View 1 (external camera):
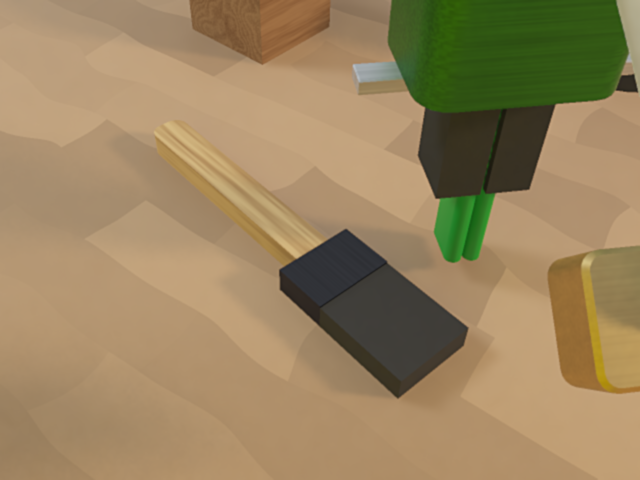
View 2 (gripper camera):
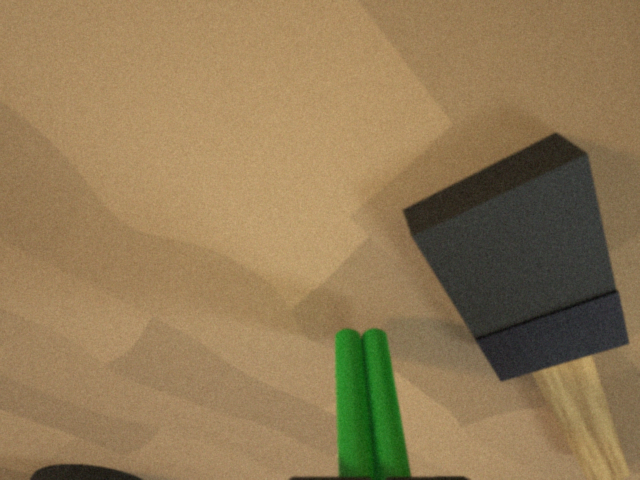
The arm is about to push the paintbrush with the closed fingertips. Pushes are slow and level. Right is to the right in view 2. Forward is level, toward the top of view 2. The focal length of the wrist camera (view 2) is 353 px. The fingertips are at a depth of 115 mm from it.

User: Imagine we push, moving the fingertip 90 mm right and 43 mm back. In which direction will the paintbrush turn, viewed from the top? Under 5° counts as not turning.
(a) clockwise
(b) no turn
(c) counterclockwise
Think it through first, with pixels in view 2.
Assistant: The push goes from (359, 348) to (578, 415).
In view 2, it goes mostly right.
The center of mass is at (555, 356). Projected to the push's height, it's at (558, 362).
The push's line passes below the center of mass.
Pushing right, below the center of mass, turns it counterclockwise.
Answer: c

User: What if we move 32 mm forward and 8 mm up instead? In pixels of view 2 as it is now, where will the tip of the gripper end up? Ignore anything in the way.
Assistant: (370, 296)

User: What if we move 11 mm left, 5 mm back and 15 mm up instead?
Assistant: (326, 401)

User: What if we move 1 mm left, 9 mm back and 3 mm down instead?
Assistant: (355, 355)

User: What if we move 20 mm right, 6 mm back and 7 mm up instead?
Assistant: (424, 380)
